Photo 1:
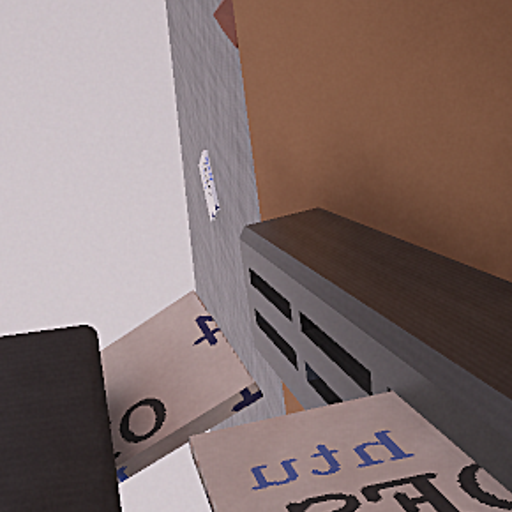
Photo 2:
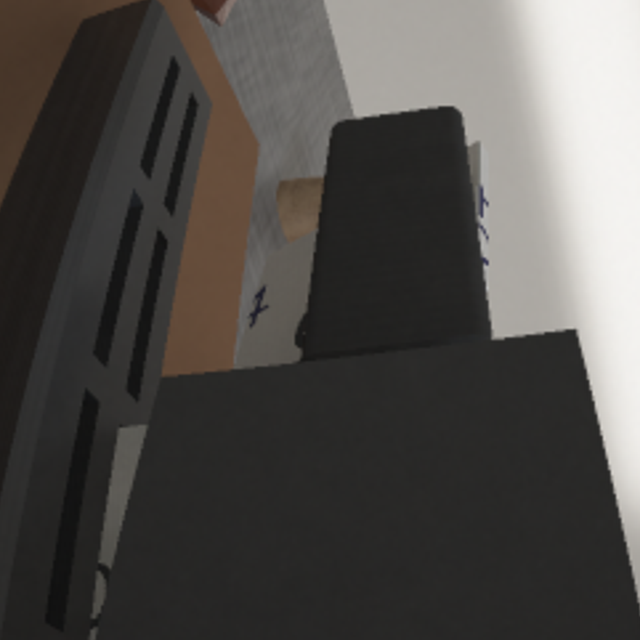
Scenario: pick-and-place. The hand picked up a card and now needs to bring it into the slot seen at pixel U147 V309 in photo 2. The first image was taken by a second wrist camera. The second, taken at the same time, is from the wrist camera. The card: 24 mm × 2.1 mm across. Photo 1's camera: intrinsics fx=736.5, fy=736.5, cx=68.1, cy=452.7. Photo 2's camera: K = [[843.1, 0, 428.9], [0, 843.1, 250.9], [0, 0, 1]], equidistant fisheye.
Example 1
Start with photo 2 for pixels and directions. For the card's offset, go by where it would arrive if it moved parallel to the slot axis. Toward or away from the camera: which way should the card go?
Toward the camera
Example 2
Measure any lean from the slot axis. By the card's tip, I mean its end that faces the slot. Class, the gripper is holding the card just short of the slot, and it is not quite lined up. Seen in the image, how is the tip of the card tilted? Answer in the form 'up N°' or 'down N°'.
down 14°
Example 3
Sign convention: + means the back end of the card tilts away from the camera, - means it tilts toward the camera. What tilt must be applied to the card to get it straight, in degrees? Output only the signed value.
+16
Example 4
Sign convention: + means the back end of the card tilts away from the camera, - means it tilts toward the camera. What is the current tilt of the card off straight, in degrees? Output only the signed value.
-16
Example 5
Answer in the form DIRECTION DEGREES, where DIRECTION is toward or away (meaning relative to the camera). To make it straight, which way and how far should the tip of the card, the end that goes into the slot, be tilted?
toward 16
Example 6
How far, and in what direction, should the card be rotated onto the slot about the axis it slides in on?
11 degrees counterclockwise
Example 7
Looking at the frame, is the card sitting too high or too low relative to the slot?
Too low
